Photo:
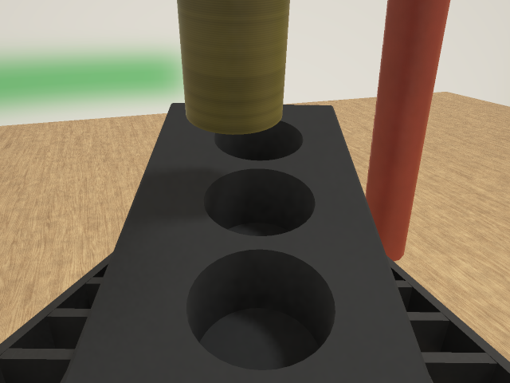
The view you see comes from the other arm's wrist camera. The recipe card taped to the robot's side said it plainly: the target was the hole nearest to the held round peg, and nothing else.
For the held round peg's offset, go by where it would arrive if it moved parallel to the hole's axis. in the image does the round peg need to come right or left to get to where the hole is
right
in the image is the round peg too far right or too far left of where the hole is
too far left
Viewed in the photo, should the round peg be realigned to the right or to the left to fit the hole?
Right
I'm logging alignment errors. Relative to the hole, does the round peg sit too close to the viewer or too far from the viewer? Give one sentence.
It sits too far from the viewer.
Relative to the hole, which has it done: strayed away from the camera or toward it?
away
